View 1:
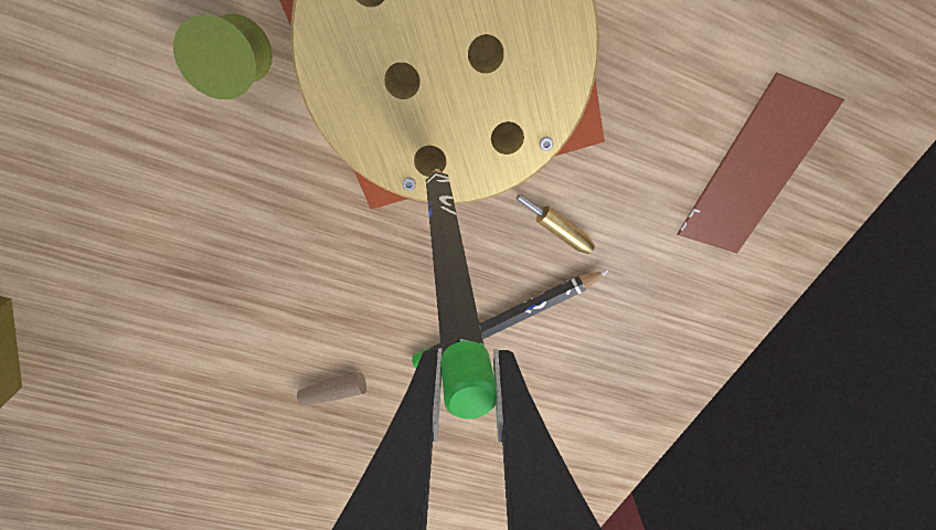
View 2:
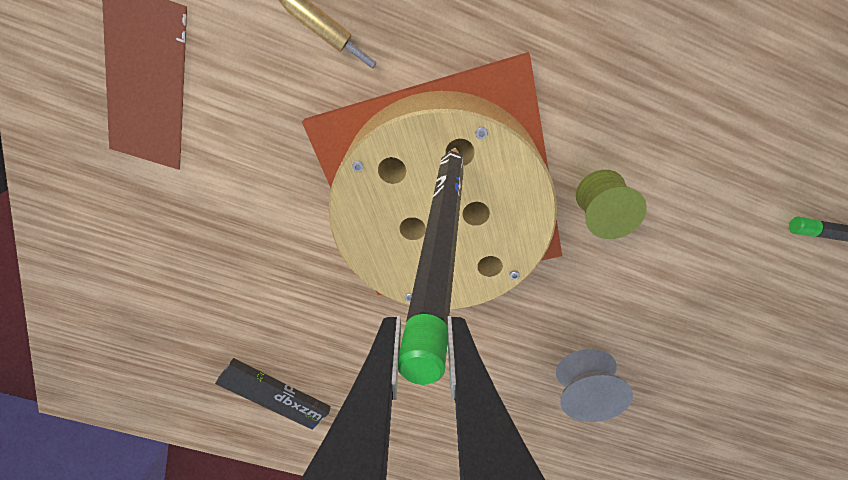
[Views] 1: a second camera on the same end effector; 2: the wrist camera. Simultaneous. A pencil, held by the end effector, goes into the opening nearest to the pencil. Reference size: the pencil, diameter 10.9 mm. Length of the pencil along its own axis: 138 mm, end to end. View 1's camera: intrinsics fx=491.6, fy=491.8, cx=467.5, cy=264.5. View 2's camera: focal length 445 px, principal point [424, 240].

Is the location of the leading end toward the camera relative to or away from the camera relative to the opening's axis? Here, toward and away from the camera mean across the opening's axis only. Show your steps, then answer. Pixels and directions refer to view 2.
View 2: leading end at [454, 148], opening at [459, 152]
View 1: leading end at [436, 169], opening at [430, 161]
Let g be the gap along the axis, d the offset away from view 2's camera, and s the offset to the right in view 2
s ≈ -2.3 mm
In view 2 it looks -2.1 mm out along the axis: 0.35 g + 0.94 d + 0.01 s = -2.1
In view 1 it looks 3.3 mm out along the axis: 0.33 g - 0.91 d + 0.24 s = 3.3
Solving: g = 2.8 mm, d = -3.2 mm
Final answer: toward

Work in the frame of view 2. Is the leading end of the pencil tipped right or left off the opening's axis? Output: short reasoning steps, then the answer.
Leading end at [454, 148]
50 mm back along its center line: [447, 195]
If it were straight, that would be at [457, 194]
The difference has a component of 10.1 px left
At about 2.6 px/mm, that's 10.1 / 2.6 = 3.9 mm
Its back end leans asin(3.9 / 50) = 4° that way, so its leading end points right
Final answer: right

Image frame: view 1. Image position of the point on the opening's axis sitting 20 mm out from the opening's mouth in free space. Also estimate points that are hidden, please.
[428, 177]

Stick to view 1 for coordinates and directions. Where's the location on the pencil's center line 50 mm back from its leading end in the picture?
[443, 217]

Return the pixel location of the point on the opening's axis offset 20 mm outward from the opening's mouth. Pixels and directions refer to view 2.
[461, 168]

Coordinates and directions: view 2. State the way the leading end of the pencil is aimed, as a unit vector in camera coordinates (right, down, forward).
[0.11, -0.53, 0.84]

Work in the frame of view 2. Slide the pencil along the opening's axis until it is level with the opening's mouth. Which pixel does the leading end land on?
[454, 146]

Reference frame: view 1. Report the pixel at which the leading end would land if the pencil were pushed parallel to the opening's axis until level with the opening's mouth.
[436, 167]

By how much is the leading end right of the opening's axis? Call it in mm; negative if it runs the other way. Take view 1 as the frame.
3.0

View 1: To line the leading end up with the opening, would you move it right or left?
left

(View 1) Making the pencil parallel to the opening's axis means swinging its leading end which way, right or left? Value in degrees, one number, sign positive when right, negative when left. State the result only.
4

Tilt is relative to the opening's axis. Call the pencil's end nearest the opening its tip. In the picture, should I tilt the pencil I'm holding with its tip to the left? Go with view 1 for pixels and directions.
No
